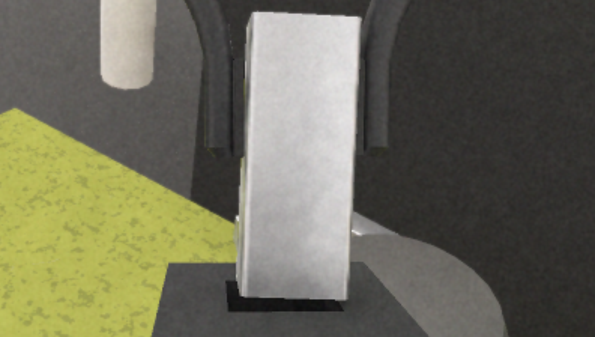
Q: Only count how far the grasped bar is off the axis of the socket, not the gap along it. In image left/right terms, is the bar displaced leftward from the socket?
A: No
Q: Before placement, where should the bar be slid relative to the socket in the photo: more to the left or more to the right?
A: It should be slid more to the left.
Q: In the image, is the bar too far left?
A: No
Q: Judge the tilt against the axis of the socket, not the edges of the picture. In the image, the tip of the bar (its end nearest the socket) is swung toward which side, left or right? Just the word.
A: left
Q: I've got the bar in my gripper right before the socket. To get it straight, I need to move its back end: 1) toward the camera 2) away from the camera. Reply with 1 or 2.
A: 1
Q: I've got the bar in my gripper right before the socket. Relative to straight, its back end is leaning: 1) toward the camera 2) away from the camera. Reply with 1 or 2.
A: 2
